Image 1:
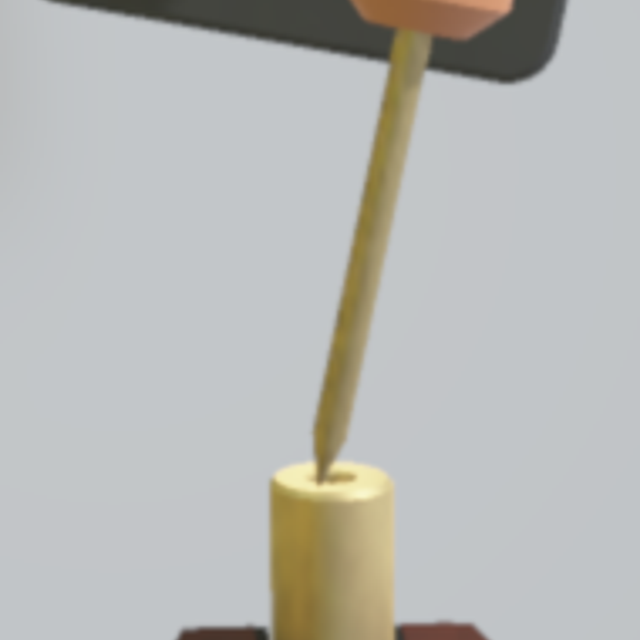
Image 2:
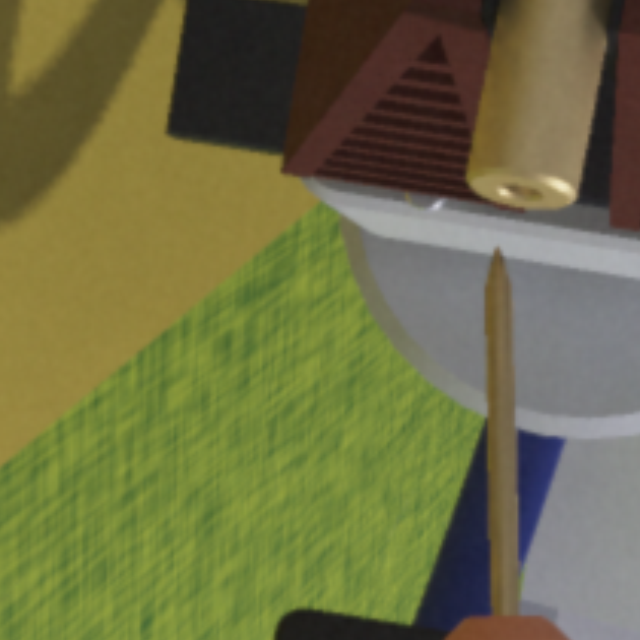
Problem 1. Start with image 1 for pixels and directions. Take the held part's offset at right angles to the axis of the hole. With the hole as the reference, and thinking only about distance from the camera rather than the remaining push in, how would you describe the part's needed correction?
Further from the camera
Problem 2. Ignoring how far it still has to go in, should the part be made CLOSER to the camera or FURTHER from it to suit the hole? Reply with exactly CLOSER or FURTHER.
FURTHER
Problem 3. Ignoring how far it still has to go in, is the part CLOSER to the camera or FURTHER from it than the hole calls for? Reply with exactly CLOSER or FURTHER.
CLOSER
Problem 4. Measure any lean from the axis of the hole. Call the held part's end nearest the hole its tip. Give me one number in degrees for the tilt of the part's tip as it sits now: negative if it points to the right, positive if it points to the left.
+12°
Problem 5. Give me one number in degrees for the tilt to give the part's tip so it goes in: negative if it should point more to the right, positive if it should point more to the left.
-12°
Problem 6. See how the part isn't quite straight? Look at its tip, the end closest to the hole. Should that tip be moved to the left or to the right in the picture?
Right
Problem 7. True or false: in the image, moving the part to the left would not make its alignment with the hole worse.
False
